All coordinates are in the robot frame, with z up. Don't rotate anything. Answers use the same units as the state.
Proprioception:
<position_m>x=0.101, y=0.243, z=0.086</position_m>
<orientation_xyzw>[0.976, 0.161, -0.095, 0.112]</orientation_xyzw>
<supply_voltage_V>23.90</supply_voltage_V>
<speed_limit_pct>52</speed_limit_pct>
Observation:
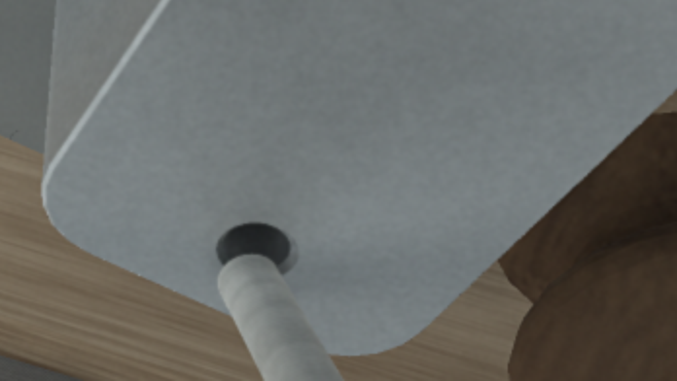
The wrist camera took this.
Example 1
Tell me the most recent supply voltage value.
23.90 V
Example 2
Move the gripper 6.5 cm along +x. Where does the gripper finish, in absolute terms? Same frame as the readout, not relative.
x=0.166, y=0.243, z=0.086
